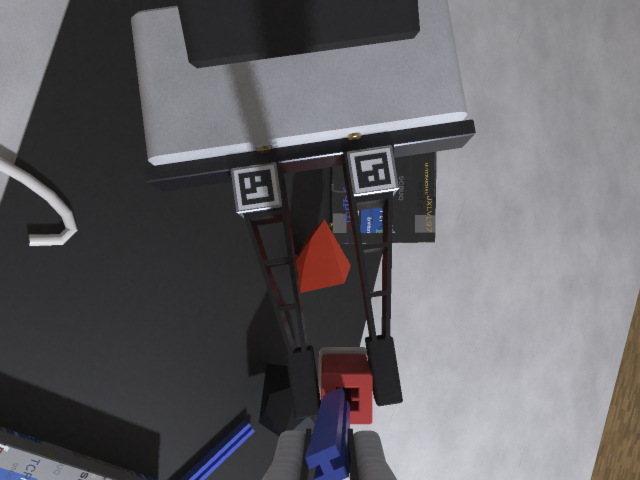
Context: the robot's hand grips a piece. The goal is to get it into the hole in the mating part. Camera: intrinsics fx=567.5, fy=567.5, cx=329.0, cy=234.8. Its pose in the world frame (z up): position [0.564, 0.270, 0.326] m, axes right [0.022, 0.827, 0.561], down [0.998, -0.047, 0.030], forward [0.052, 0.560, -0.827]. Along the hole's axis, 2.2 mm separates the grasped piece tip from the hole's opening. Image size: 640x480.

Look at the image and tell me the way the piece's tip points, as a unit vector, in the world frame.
[0.16, 0.58, -0.80]
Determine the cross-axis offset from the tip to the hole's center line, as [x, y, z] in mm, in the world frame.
[0.1, 3.1, 2.1]
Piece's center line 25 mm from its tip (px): (334, 415)
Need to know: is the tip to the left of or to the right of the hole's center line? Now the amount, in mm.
4 mm left
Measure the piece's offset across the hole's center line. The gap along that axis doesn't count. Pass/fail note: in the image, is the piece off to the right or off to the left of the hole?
Off to the left
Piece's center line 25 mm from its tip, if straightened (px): (337, 424)
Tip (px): (336, 400)
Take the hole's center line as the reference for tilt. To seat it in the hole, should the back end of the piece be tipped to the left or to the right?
right
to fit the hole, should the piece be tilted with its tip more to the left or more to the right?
left
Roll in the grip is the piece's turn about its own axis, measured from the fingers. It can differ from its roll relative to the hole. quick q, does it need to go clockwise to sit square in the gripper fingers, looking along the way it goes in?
yes
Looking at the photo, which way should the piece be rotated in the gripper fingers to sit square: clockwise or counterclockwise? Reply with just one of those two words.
clockwise
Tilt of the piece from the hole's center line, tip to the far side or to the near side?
Far side
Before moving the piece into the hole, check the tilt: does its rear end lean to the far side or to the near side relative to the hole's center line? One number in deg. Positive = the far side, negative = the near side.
-6.4
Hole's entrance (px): (346, 399)
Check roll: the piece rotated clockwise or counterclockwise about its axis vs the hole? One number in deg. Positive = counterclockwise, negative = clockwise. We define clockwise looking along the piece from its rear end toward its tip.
23.6
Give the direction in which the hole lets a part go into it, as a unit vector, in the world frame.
[0.05, 0.56, -0.83]
